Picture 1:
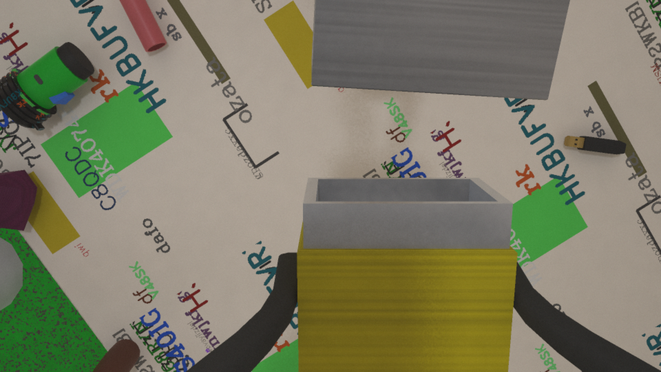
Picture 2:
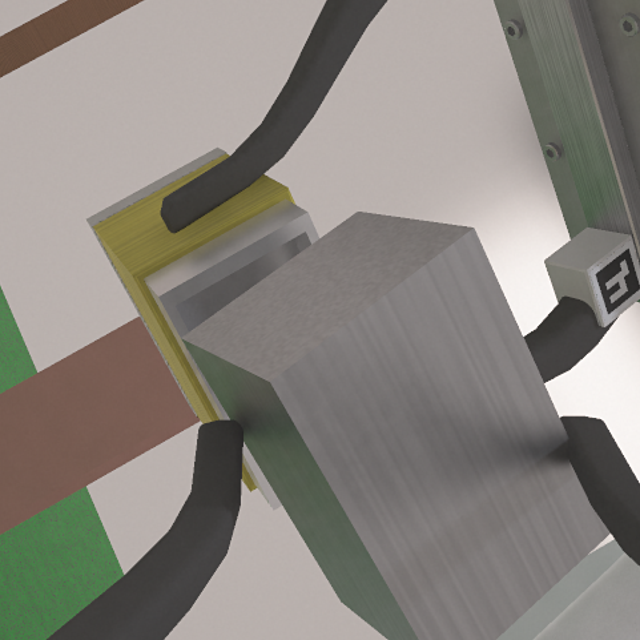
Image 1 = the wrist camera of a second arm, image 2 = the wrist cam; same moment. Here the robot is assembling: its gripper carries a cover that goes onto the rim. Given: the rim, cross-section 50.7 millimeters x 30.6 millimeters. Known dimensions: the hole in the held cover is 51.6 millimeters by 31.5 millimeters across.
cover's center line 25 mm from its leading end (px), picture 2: (440, 456)
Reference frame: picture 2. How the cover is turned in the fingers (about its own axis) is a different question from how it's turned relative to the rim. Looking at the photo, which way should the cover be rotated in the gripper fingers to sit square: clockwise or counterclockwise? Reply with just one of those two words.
clockwise
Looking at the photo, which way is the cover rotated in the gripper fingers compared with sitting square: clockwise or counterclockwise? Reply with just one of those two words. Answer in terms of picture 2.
counterclockwise
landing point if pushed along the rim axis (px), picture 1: (413, 189)
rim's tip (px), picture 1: (399, 189)
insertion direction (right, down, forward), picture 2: [-0.34, -0.30, 0.89]
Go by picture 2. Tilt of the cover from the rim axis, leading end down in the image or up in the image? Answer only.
down
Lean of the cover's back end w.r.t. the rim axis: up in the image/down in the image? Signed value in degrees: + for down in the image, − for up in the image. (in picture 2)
-8
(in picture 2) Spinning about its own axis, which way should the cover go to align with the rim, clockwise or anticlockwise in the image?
It should go clockwise.
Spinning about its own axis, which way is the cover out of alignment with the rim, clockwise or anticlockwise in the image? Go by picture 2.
It's out anticlockwise.
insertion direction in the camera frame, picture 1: [0.00, 0.98, 0.22]
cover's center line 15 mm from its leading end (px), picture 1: (425, 17)
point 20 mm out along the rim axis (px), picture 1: (402, 114)
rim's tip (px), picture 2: (290, 367)
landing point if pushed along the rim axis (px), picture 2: (284, 351)
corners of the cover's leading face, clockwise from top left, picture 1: (311, 61), (499, 73), (547, 100), (311, 86)
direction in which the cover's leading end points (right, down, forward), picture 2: [-0.45, -0.16, 0.88]
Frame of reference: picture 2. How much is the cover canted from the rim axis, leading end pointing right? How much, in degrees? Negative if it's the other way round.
-7
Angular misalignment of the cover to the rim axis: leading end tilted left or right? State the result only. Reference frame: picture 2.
left
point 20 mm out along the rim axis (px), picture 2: (331, 409)
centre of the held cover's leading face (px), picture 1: (417, 78)
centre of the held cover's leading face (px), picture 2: (348, 412)
